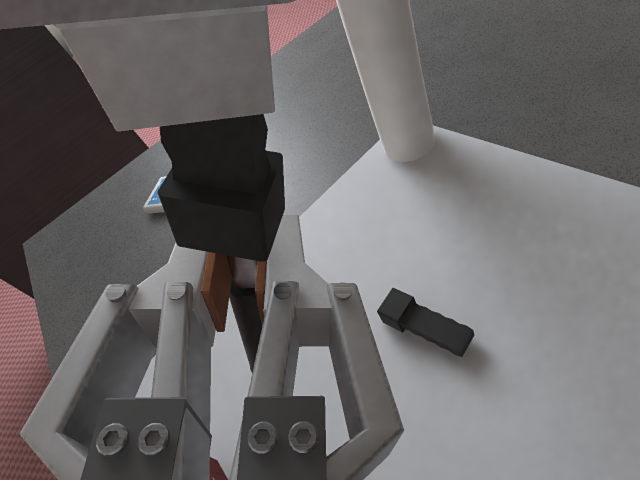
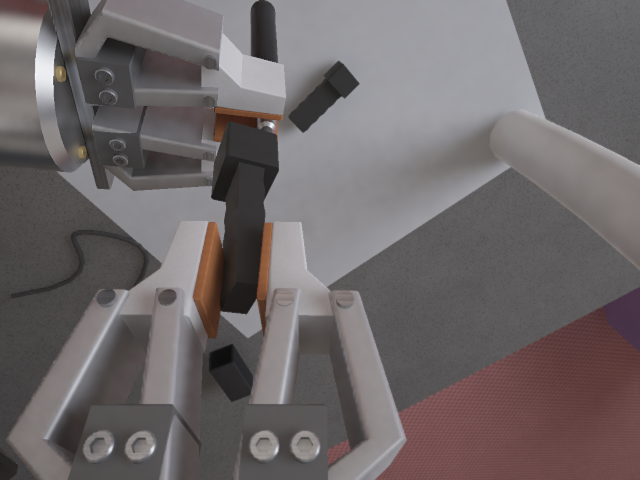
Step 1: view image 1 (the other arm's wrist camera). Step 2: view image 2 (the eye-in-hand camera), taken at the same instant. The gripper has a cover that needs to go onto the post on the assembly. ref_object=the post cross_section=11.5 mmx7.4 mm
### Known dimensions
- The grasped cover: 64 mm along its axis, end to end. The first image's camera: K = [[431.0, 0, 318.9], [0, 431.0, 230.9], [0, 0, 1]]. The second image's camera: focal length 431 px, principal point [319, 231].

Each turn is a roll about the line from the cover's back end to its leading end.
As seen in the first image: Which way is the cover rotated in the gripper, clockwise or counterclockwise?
clockwise
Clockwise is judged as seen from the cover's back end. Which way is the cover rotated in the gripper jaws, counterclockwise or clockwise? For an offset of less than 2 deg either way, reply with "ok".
clockwise
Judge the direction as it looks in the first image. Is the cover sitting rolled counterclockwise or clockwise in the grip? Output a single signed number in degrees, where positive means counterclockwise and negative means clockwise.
-23
